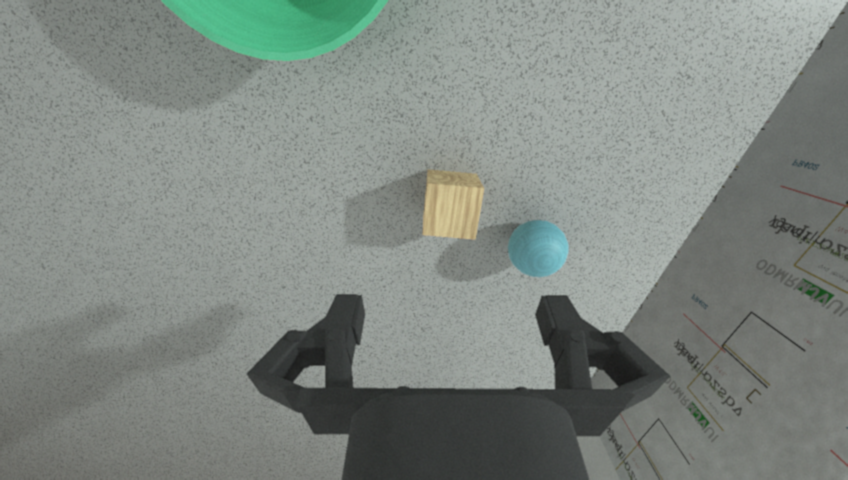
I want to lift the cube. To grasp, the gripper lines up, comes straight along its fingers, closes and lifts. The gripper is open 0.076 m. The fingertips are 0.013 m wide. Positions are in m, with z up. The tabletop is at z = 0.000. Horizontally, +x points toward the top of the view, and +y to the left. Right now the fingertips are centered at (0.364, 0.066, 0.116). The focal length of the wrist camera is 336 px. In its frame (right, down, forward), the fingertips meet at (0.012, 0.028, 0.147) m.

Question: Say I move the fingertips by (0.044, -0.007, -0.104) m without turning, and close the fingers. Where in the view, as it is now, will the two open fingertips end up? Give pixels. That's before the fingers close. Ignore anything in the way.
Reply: (396, 153) and (511, 153)

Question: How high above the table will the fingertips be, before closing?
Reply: 0.012 m

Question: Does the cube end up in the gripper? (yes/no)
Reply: no
